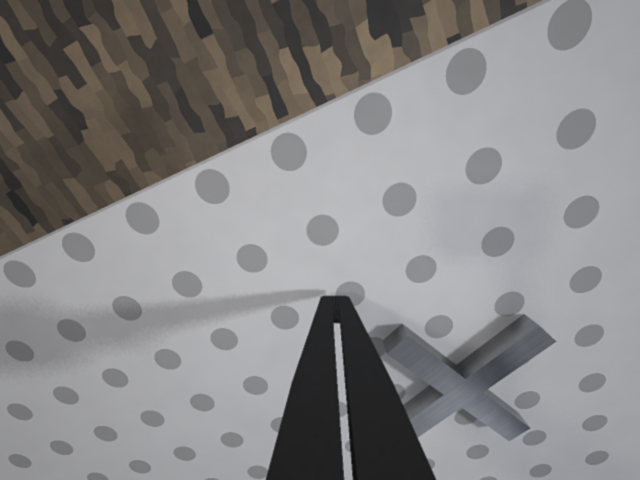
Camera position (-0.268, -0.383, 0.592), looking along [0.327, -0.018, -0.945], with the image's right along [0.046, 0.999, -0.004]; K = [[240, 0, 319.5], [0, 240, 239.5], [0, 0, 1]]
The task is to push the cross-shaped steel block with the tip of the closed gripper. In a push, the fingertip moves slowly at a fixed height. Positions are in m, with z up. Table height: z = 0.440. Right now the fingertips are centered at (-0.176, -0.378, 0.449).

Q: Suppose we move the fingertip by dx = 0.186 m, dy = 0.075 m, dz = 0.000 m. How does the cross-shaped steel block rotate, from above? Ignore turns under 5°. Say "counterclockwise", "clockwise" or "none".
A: counterclockwise

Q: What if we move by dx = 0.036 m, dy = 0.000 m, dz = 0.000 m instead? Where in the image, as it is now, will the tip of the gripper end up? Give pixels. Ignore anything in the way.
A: (336, 339)

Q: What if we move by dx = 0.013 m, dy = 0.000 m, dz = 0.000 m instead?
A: (335, 312)

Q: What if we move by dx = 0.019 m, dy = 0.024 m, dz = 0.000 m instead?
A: (368, 319)
